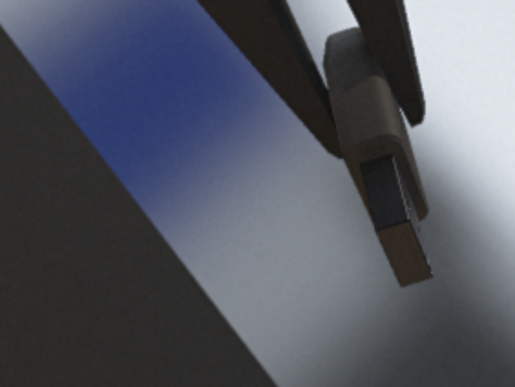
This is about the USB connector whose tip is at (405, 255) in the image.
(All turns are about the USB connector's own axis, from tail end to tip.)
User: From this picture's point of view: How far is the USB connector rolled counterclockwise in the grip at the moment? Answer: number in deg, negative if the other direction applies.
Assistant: -10

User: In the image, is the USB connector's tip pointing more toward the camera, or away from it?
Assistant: Toward
